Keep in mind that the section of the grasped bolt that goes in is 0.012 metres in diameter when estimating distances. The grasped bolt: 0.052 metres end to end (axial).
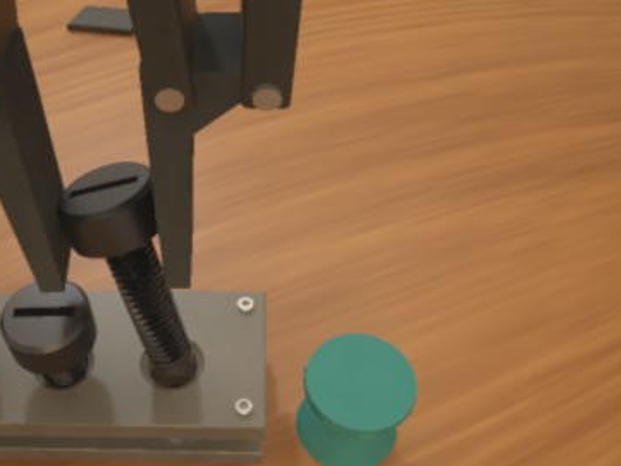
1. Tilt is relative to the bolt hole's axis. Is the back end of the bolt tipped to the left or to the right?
left
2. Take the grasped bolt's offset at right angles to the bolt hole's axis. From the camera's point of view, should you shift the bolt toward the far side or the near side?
The near side
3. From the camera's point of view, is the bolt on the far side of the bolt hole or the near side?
The far side
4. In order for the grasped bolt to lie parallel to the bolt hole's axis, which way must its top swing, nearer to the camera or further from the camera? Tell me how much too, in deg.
14 deg nearer
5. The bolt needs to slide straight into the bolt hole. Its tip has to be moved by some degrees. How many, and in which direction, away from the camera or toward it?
14 degrees, away from the camera.
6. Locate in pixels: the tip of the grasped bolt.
(170, 351)
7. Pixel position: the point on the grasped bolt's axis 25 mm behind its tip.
(140, 279)
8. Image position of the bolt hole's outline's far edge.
(169, 342)
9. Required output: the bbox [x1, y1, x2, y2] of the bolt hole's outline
[147, 341, 197, 383]
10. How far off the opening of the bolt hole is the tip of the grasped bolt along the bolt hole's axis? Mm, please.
3.6 mm
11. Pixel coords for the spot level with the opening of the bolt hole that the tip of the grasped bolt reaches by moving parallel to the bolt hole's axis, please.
(171, 359)
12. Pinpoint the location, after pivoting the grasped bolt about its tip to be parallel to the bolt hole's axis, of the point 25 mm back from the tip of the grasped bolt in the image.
(162, 293)
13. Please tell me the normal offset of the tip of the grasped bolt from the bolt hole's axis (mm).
1.0
